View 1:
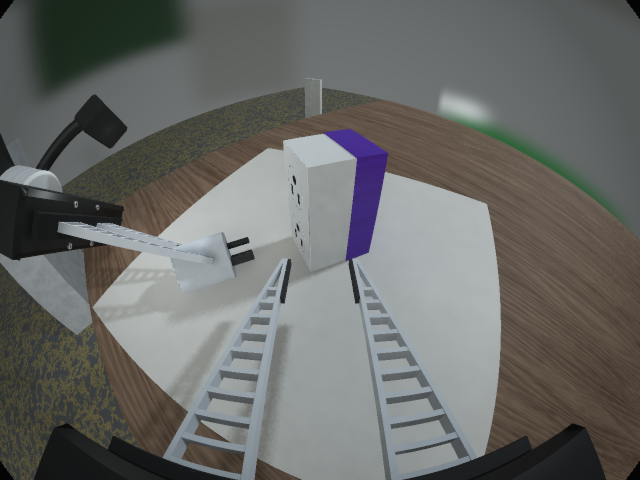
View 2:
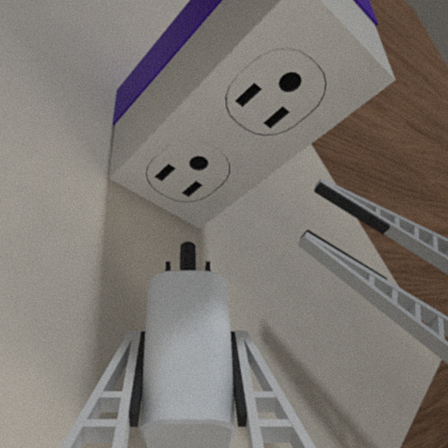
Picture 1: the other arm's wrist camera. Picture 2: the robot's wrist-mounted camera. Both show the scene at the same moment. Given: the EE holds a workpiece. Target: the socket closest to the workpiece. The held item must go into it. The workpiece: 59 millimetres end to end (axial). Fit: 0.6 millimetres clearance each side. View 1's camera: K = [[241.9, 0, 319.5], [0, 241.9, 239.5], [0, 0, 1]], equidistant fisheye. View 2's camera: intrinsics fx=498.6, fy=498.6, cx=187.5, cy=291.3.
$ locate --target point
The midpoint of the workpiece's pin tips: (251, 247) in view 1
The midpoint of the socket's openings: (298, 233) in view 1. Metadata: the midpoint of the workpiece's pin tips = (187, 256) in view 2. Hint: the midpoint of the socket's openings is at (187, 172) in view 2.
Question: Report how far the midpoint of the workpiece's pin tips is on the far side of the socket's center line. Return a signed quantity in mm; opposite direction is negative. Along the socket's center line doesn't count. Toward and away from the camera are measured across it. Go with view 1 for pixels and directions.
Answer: 0.0

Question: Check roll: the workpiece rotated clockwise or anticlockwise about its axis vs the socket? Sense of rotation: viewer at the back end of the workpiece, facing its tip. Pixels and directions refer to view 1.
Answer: anticlockwise

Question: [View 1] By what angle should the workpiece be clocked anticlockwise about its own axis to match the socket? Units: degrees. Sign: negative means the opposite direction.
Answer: -40

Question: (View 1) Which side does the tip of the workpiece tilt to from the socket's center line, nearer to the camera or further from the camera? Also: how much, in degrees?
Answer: 0 degrees

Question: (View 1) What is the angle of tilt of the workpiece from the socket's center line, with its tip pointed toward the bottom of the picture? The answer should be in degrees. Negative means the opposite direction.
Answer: 0
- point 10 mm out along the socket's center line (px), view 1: (286, 236)
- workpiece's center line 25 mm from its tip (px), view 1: (219, 257)
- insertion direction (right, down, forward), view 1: [0.91, -0.29, 0.29]
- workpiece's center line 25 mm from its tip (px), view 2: (187, 326)
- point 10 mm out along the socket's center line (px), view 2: (187, 193)
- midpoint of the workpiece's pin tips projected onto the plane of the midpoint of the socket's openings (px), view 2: (187, 172)
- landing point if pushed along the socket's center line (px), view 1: (298, 232)
